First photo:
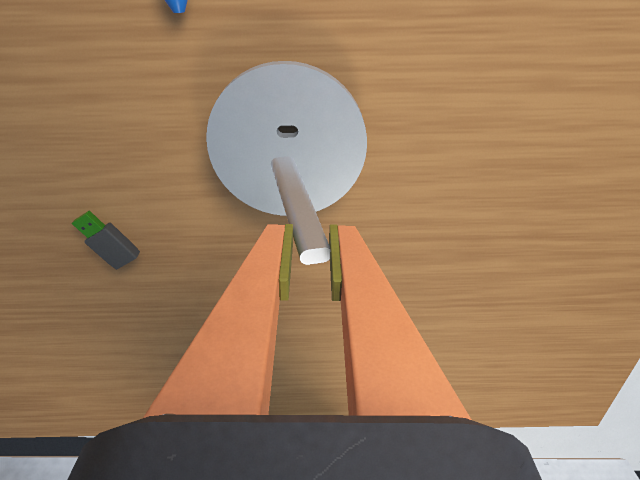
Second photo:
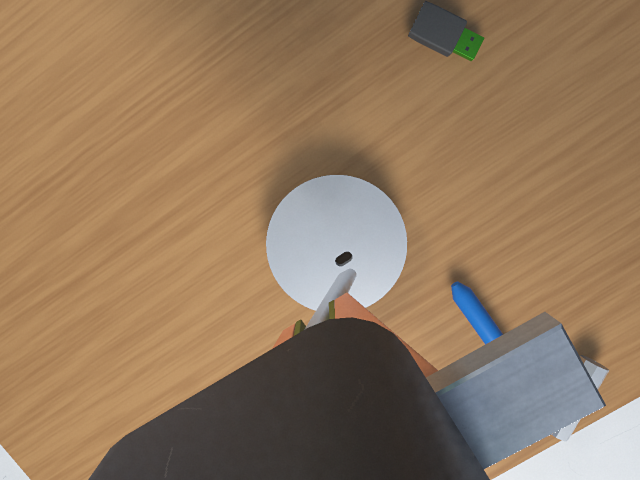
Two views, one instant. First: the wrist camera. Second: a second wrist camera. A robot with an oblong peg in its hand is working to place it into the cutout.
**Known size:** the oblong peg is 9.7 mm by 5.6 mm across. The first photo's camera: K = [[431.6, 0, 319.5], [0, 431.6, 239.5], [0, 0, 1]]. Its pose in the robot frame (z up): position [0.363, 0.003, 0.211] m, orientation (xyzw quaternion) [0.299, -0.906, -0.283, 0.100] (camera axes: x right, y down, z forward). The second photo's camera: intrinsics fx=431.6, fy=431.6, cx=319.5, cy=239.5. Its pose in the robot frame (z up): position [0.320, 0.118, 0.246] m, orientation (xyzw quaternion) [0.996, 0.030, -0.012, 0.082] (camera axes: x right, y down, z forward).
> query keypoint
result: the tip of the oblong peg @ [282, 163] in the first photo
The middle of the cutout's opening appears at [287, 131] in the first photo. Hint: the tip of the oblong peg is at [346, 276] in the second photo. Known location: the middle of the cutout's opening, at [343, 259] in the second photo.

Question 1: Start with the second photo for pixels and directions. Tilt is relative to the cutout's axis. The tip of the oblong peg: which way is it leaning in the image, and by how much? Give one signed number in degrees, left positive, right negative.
-12°
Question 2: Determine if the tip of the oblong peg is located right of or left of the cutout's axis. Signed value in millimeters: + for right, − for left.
0.4
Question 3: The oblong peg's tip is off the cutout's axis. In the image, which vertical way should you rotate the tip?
Down
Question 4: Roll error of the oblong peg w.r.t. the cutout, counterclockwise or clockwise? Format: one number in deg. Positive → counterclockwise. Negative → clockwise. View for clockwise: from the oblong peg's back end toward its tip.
-2
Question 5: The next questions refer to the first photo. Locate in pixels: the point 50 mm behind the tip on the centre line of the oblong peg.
[309, 237]
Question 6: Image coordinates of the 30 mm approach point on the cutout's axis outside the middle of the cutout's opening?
[283, 158]
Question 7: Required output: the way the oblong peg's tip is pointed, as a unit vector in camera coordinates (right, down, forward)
[-0.23, -0.59, 0.77]
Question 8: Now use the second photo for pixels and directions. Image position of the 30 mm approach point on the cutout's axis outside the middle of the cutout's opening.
[345, 272]
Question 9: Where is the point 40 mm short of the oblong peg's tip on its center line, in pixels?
[327, 310]
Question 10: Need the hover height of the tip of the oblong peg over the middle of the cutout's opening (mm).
36.3 mm
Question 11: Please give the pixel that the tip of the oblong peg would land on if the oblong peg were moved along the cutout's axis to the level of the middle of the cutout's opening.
[344, 260]
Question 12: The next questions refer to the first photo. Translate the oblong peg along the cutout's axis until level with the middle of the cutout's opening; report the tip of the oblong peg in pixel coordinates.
[287, 130]
